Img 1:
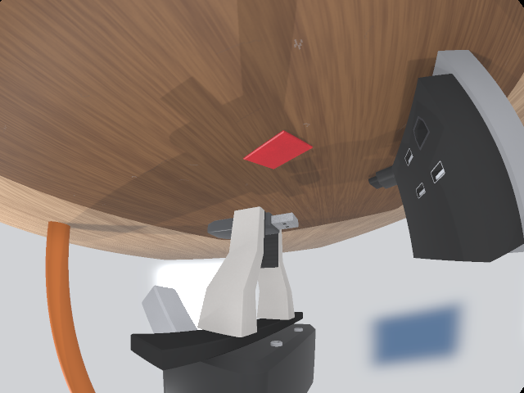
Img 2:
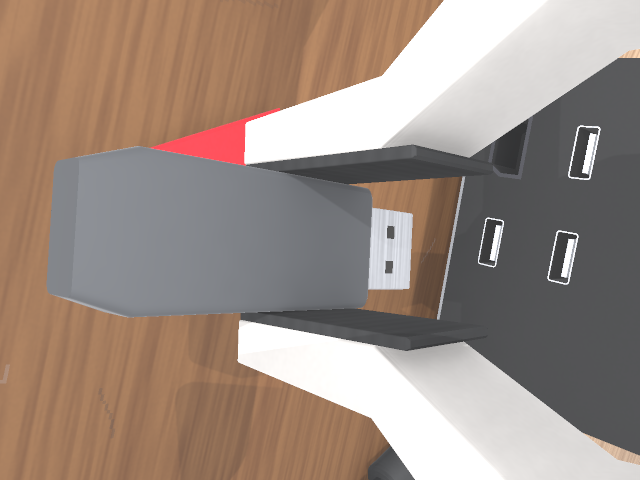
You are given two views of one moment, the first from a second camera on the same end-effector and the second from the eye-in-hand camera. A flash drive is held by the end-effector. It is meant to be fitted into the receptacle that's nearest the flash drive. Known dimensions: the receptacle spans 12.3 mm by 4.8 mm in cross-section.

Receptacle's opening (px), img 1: (420, 190)
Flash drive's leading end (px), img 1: (295, 219)
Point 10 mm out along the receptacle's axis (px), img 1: (404, 195)
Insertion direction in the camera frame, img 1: [0.90, -0.23, -0.38]
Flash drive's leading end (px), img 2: (400, 250)
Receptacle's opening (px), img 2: (562, 257)
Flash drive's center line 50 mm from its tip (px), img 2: (101, 229)
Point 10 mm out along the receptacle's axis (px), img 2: (546, 257)
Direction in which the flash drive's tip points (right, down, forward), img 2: [0.70, 0.06, 0.71]
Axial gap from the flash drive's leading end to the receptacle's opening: 70.5 mm
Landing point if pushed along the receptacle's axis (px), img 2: (563, 252)
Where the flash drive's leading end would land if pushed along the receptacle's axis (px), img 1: (421, 190)

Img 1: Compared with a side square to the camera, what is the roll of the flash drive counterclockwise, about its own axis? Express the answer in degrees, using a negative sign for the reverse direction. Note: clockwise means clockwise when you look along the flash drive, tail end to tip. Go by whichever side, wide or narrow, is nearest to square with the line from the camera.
21

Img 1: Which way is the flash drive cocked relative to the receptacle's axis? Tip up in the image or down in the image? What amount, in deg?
Down, 3°

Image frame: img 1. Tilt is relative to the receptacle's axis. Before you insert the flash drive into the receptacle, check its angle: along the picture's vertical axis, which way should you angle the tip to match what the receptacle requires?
Up

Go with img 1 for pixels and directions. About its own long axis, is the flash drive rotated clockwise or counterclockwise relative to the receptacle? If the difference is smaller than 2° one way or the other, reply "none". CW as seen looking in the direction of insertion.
Counterclockwise

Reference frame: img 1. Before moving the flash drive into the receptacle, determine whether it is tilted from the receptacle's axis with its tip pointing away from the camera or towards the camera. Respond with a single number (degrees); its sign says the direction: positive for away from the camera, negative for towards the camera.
1

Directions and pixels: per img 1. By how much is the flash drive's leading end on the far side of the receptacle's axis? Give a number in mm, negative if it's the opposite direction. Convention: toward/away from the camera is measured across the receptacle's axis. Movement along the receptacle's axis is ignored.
-1.3

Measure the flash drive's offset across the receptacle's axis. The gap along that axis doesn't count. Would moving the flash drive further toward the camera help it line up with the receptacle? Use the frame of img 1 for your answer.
No
